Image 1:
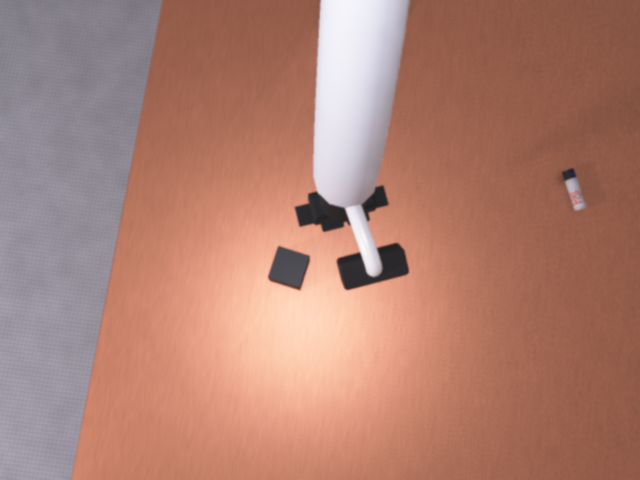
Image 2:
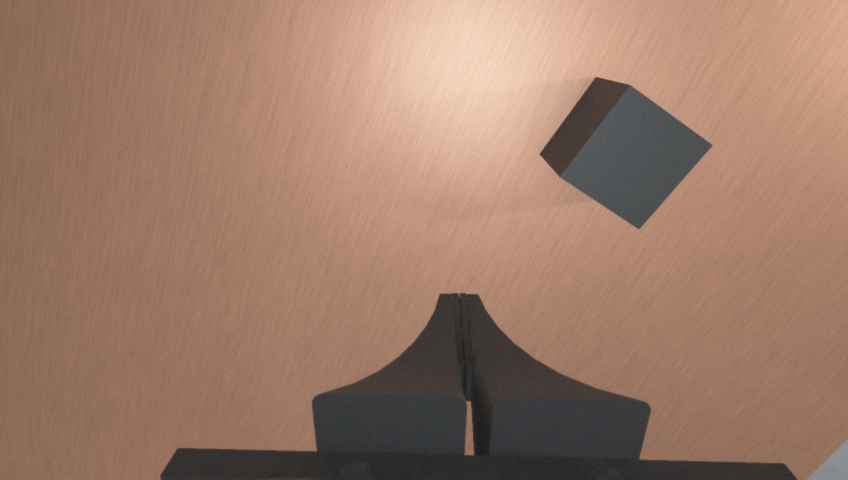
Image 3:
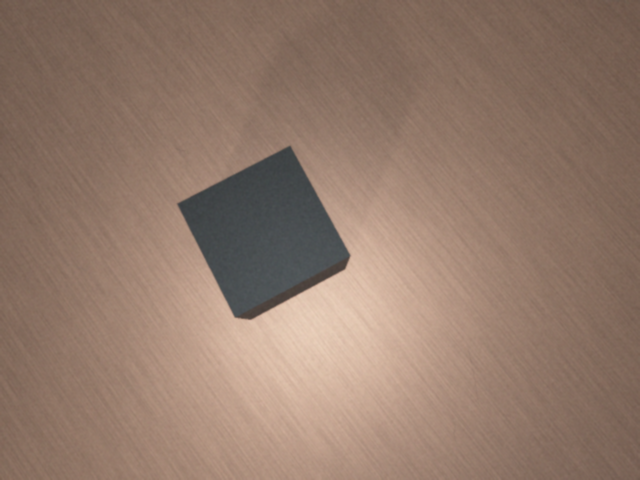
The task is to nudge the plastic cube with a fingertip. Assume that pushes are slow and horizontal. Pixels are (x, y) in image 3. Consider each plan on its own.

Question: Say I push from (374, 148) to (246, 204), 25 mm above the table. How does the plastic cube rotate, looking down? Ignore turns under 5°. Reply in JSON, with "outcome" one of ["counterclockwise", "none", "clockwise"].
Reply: {"outcome": "counterclockwise"}

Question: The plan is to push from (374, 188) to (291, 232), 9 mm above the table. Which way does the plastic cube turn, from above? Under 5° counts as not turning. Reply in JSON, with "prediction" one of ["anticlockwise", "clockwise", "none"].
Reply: {"prediction": "none"}

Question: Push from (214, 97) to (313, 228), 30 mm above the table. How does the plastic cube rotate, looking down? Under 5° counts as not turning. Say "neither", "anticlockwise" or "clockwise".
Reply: clockwise

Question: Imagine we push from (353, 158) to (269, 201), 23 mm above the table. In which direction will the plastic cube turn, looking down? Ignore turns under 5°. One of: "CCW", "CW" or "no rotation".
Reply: CCW

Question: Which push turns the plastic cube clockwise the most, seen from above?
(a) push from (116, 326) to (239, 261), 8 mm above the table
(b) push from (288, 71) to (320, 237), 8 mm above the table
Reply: (b)

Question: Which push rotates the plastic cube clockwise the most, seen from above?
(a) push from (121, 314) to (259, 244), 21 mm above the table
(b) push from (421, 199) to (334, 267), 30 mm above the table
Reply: (b)
